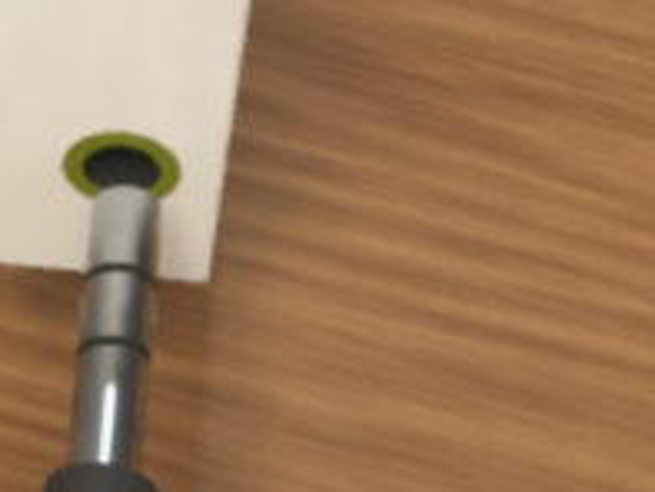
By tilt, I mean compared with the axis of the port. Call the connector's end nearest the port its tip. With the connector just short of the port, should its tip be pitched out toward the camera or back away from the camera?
Out toward the camera
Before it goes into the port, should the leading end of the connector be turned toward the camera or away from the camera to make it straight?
toward
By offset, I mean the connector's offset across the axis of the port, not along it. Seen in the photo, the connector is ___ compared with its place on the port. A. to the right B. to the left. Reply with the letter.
A
